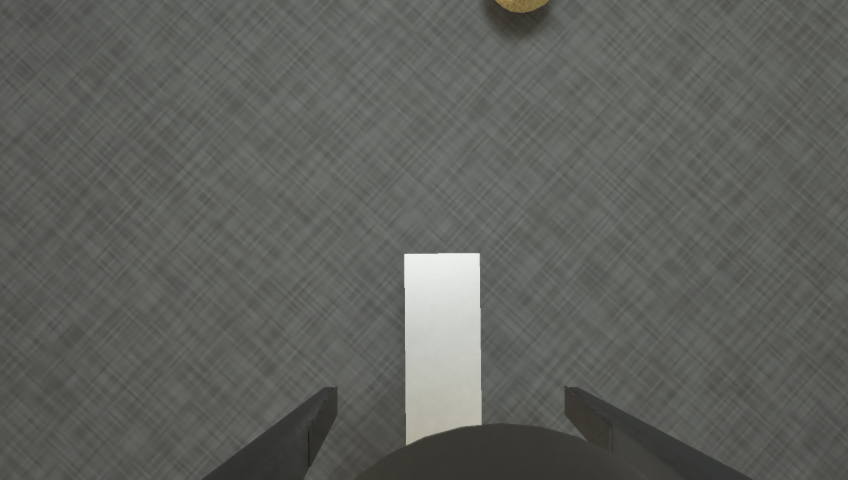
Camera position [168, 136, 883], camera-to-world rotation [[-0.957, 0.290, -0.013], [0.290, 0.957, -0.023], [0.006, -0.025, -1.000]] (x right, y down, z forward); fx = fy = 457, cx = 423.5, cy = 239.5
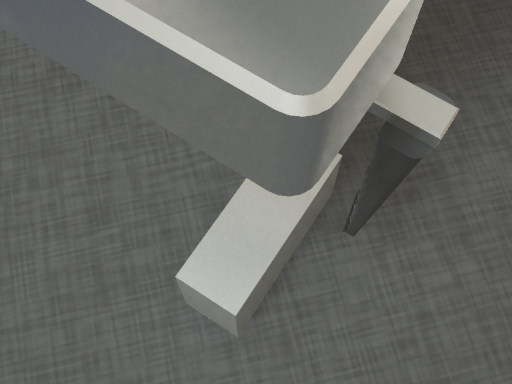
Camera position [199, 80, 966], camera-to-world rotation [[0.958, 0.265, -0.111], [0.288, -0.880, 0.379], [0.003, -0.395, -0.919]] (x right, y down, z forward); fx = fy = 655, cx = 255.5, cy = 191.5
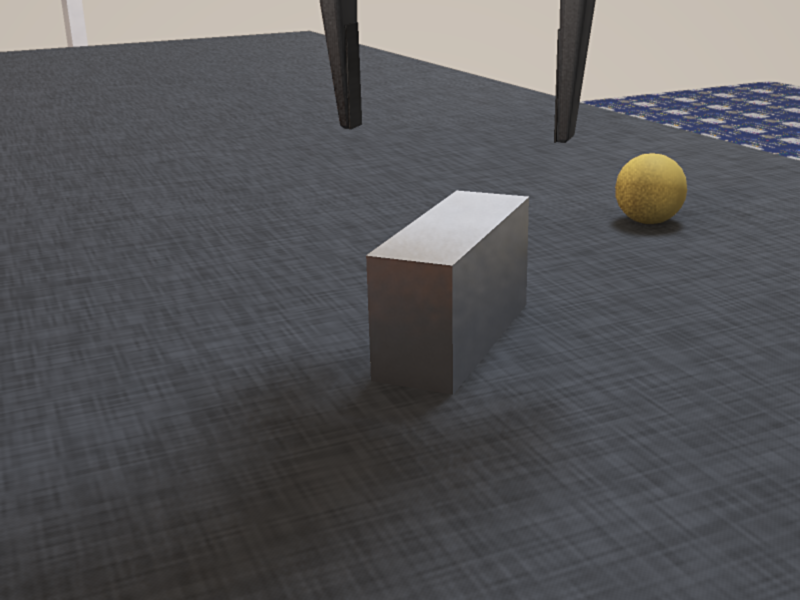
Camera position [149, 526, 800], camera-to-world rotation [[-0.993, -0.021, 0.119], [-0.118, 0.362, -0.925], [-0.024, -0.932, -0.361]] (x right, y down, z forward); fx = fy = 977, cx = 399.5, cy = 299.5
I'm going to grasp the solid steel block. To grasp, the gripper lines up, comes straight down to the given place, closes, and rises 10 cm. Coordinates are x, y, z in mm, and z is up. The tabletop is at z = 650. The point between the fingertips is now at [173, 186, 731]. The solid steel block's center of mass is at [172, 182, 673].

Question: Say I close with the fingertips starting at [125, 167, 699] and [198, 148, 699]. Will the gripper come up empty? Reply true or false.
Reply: true
